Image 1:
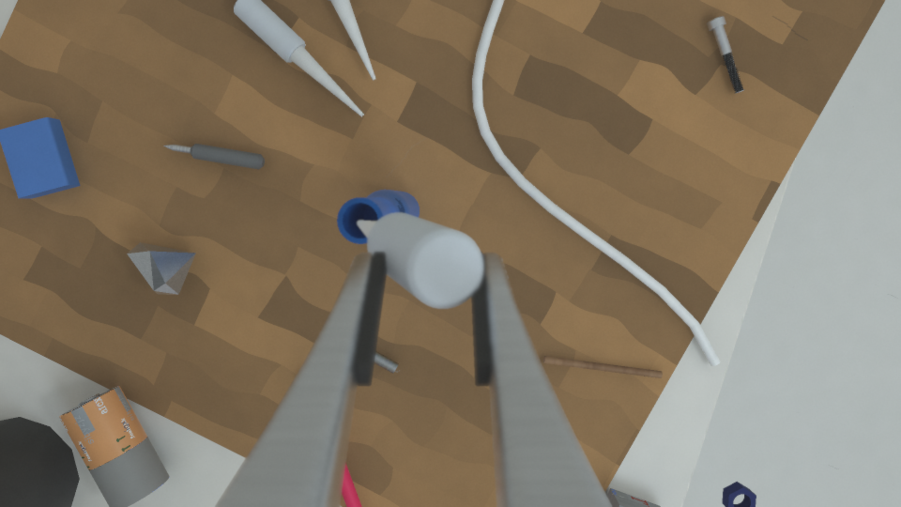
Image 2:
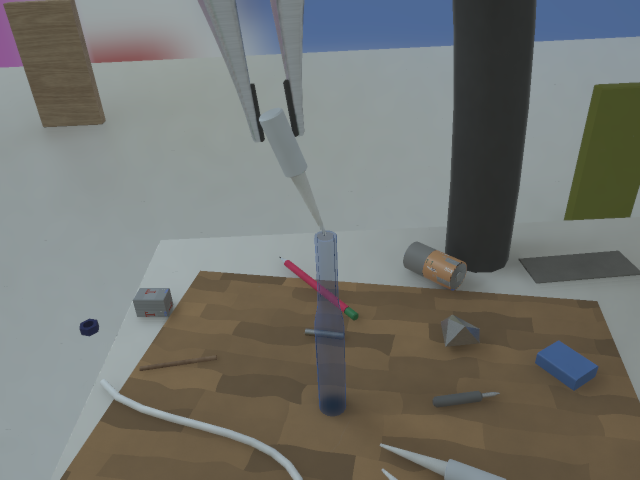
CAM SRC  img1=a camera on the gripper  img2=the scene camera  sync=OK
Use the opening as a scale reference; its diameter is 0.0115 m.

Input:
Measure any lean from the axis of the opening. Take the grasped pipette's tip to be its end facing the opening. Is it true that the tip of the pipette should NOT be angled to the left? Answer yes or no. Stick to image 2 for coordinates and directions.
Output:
no
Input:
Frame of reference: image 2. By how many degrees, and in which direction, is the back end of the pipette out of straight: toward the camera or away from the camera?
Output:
2°, toward the camera
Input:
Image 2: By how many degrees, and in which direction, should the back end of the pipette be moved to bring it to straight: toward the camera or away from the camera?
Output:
2°, away from the camera
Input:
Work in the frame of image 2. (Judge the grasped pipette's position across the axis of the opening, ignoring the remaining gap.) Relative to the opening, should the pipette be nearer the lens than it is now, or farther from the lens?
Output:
Nearer
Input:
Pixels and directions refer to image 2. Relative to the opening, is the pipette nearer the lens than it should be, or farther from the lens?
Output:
Farther
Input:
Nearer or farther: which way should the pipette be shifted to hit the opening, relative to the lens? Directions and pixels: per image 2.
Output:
Nearer
